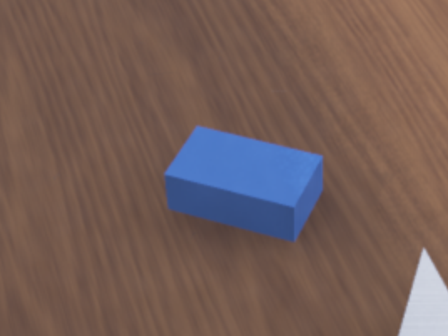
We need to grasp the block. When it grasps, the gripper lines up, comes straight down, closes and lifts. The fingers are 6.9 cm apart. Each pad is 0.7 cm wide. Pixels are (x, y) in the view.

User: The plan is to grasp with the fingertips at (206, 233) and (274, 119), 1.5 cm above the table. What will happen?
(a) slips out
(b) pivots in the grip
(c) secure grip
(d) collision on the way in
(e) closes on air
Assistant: c
